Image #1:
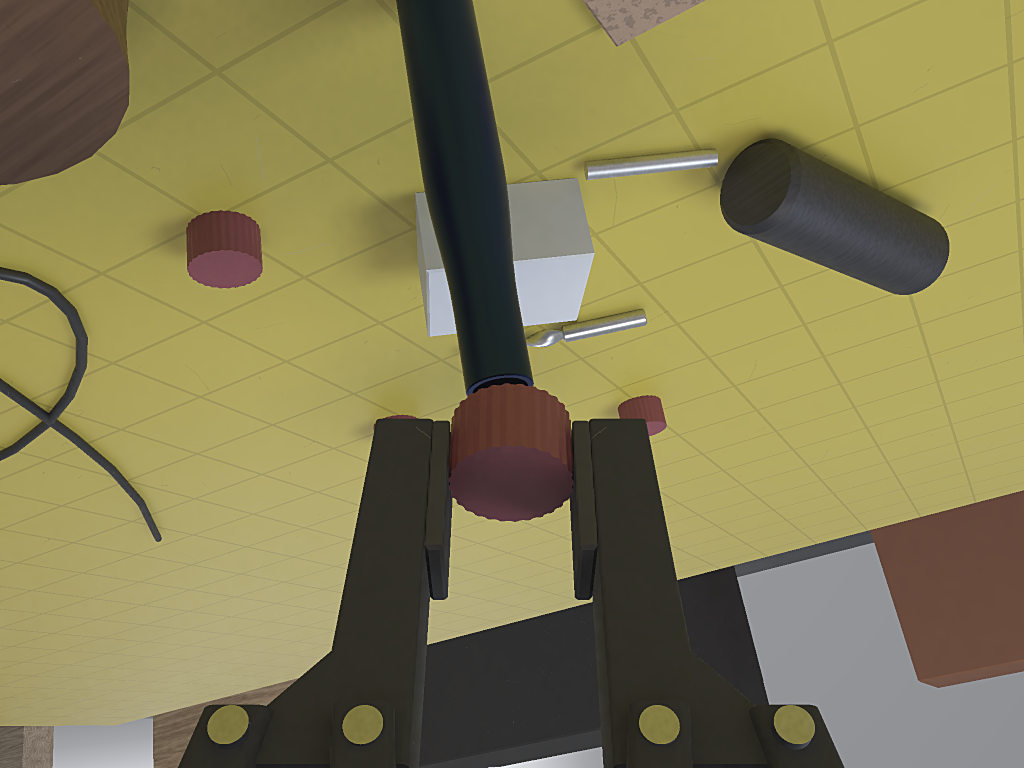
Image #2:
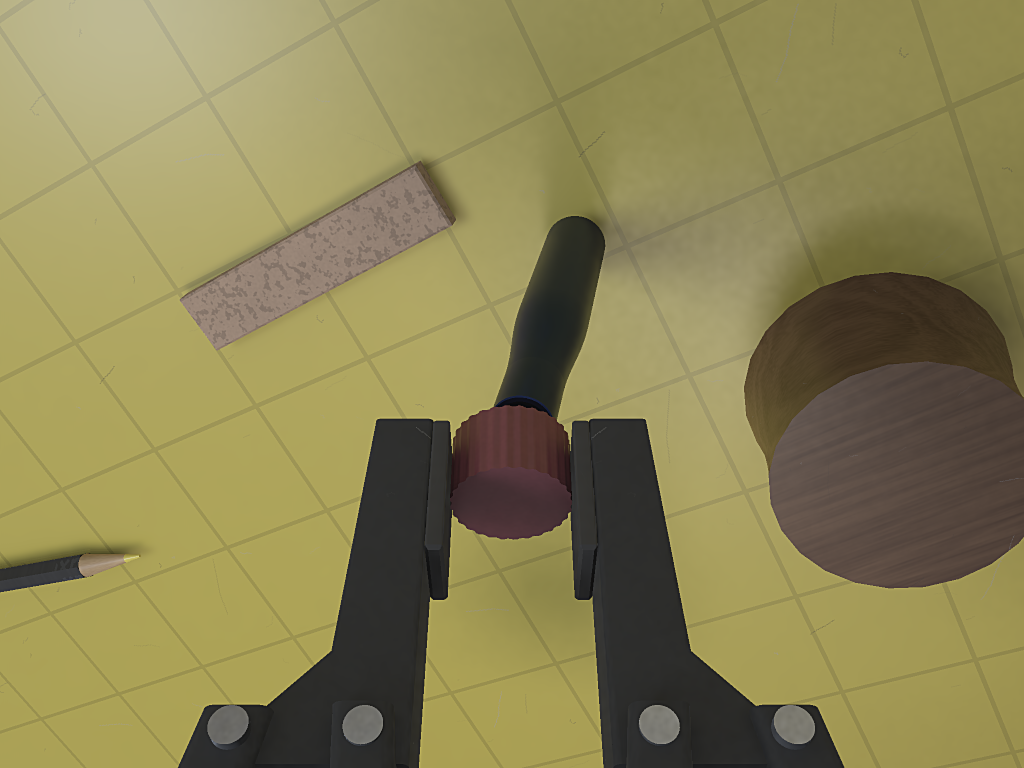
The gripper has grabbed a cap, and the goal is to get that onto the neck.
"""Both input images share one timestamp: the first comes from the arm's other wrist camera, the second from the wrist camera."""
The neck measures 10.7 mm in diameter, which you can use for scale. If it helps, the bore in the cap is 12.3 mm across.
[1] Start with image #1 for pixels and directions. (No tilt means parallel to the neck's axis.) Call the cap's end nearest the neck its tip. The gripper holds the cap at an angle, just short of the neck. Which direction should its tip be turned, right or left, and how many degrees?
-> Left, 7 degrees
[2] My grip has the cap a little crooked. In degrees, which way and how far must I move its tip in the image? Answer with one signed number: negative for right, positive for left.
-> 7°
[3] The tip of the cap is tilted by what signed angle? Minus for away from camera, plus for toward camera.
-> -20°
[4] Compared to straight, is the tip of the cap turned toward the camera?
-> No
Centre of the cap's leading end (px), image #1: (511, 424)
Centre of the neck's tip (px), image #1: (500, 389)
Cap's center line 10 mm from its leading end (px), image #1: (511, 476)
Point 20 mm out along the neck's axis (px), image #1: (521, 513)
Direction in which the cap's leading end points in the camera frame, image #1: [0.00, -0.73, 0.68]
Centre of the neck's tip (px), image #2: (521, 425)
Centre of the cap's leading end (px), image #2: (511, 444)
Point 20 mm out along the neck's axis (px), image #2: (501, 494)
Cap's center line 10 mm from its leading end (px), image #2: (511, 495)
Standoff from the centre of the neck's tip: 6 mm
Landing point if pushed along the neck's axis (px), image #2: (517, 425)
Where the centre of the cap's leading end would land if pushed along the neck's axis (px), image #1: (505, 388)
